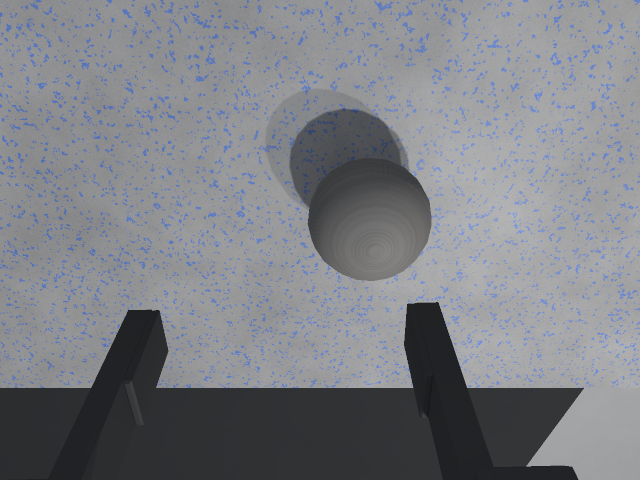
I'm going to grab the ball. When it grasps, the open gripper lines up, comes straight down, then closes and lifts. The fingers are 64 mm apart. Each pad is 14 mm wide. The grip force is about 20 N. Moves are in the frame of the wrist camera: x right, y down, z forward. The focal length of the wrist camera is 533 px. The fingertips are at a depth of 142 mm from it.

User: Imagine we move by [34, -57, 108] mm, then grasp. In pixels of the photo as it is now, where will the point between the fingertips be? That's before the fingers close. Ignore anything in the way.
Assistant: [371, 168]

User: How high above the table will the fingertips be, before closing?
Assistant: 37 mm

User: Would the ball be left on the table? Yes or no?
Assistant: Yes
